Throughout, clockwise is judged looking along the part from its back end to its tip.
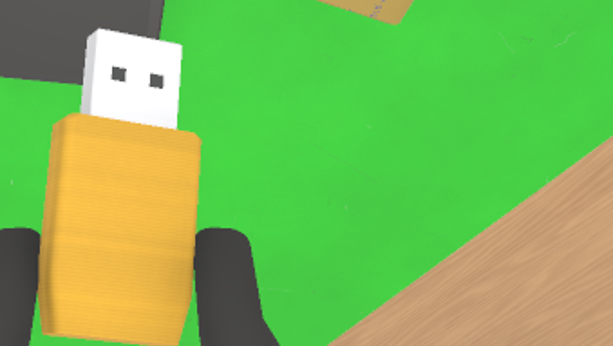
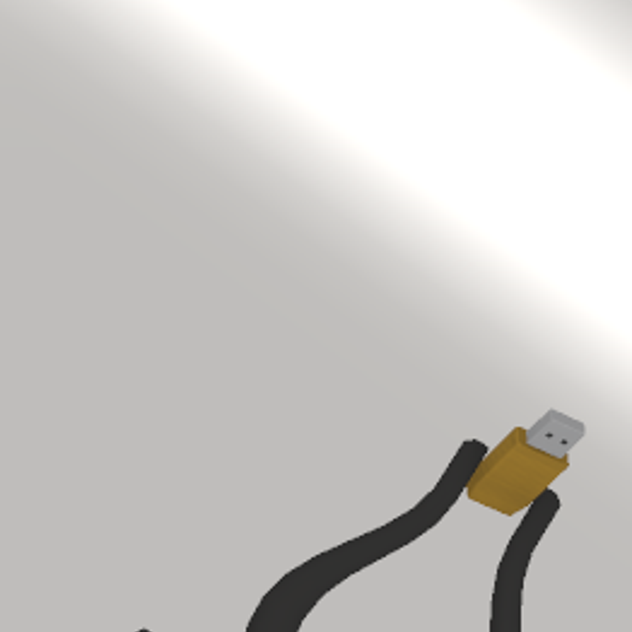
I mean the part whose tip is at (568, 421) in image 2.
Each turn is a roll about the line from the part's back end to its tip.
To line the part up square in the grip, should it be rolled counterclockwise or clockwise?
Counterclockwise
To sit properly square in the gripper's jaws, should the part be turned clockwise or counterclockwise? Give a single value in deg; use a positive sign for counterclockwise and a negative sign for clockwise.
22
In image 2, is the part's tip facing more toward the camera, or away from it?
Toward
